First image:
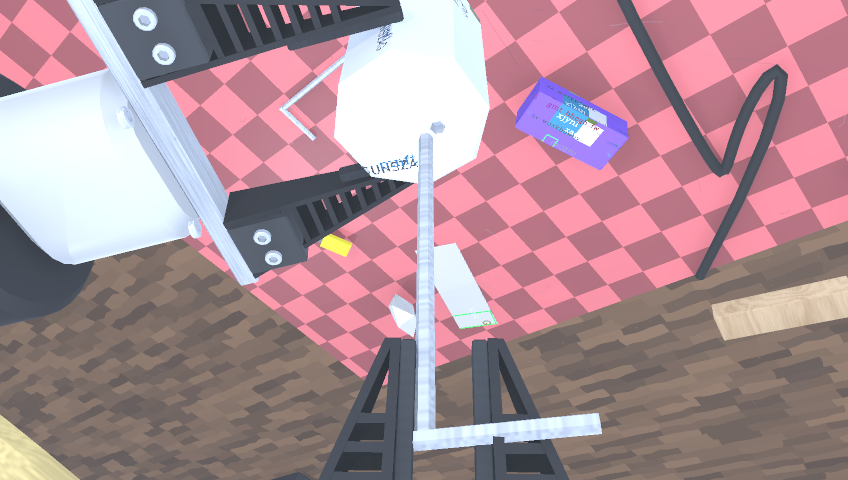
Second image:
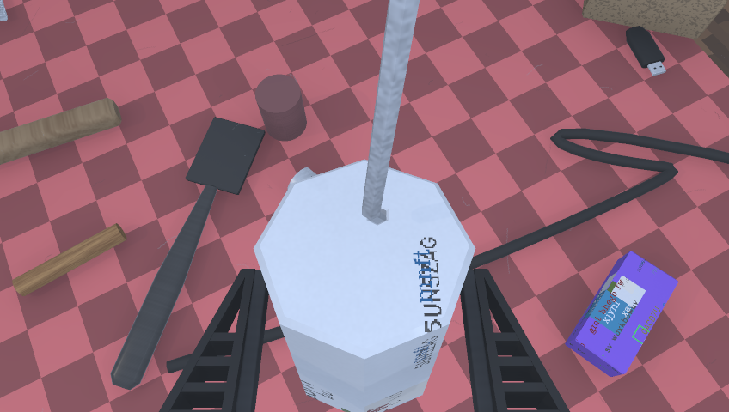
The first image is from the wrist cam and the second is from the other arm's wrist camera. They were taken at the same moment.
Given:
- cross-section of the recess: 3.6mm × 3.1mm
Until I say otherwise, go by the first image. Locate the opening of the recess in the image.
[437, 128]
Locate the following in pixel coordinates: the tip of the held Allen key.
[425, 137]
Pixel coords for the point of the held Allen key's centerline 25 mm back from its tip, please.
[425, 216]
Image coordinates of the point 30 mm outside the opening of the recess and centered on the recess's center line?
[437, 212]
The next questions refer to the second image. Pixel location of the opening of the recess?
[377, 214]
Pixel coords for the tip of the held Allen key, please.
[370, 211]
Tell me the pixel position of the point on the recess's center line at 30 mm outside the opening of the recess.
[382, 90]
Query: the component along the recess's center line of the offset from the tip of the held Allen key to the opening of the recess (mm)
4.8
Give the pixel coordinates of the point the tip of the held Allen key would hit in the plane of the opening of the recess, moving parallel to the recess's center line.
[370, 226]
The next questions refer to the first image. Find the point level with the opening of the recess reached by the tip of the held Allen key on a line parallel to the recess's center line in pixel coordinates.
[426, 125]
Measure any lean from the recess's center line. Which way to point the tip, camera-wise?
Away from the camera.
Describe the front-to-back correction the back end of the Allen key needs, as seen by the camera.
Leaning toward the camera
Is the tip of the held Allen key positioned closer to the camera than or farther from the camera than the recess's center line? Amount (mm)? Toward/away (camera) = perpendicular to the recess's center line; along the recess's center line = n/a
0.6 mm closer
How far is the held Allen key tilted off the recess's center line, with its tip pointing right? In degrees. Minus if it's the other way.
-1
